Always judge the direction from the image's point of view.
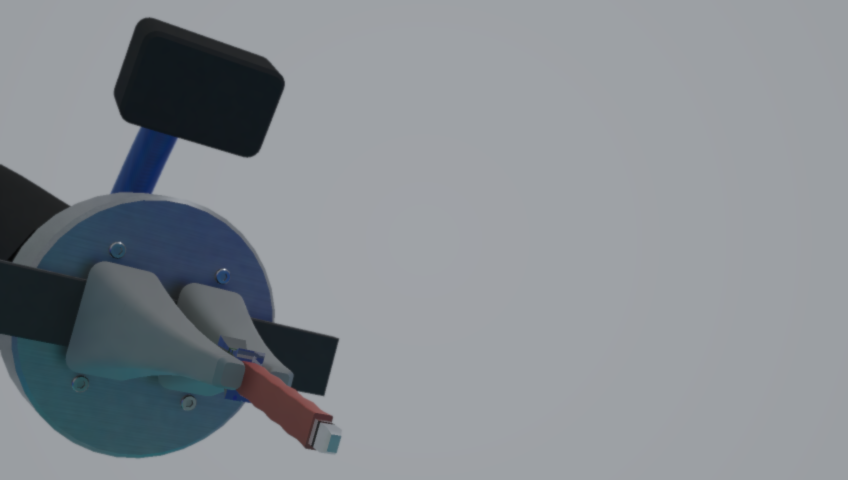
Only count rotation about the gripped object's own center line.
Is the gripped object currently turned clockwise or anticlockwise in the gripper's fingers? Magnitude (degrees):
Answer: anticlockwise, 1°
